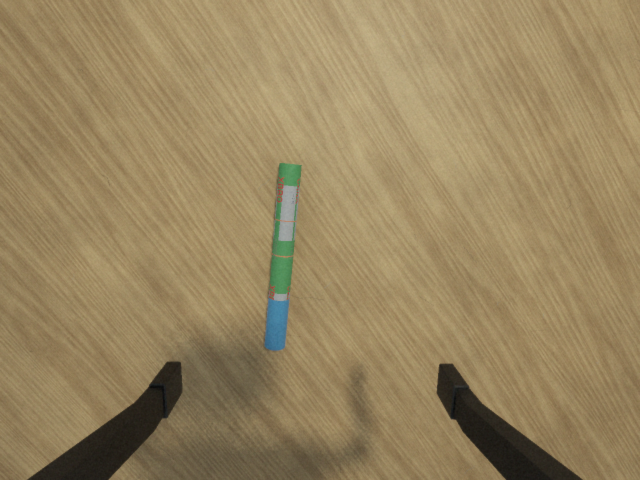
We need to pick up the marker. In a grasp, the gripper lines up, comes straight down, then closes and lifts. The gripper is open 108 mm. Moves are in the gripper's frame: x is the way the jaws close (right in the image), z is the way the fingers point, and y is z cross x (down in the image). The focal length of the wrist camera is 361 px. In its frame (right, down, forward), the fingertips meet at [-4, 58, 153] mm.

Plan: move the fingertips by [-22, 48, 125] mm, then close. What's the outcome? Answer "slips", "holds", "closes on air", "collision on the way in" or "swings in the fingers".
holds

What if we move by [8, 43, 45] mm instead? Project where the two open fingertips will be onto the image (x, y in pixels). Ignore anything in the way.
[229, 401] and [418, 402]

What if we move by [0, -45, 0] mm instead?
[176, 272] and [446, 276]

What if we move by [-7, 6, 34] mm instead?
[193, 349] and [401, 351]

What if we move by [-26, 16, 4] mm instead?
[127, 403] and [372, 404]
